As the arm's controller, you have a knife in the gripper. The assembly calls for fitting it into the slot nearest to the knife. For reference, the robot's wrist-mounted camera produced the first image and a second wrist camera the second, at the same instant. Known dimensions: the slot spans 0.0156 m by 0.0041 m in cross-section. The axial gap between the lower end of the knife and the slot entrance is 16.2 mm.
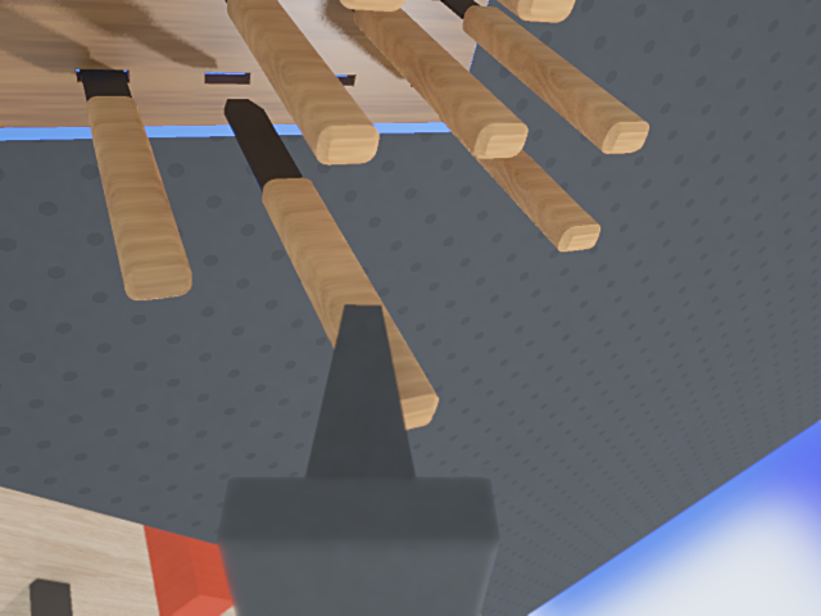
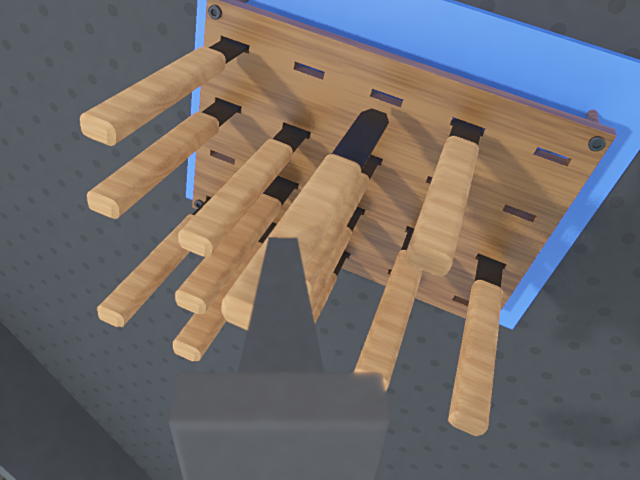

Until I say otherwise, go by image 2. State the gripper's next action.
It's lined up and straight, so push it straight in.
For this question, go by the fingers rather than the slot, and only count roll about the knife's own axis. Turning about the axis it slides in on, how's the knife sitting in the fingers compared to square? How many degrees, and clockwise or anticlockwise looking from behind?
8 degrees clockwise
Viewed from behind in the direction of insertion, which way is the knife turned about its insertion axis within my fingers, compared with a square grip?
Clockwise
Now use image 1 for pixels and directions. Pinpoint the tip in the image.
(237, 99)
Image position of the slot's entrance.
(227, 78)
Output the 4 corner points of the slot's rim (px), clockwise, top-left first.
(204, 72), (250, 73), (249, 84), (204, 83)
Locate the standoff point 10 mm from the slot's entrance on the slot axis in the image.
(234, 91)
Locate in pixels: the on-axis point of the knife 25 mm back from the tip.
(257, 137)
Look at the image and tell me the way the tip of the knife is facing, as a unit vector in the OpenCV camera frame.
[-0.40, -0.66, 0.64]
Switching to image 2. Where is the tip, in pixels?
(378, 111)
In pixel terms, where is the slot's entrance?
(386, 98)
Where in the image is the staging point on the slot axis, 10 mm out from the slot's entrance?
(381, 106)
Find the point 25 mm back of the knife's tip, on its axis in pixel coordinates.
(364, 134)
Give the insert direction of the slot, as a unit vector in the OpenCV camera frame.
[0.34, -0.56, 0.75]
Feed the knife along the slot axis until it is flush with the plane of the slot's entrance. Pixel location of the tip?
(387, 98)
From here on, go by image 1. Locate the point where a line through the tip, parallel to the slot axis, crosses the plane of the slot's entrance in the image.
(226, 78)
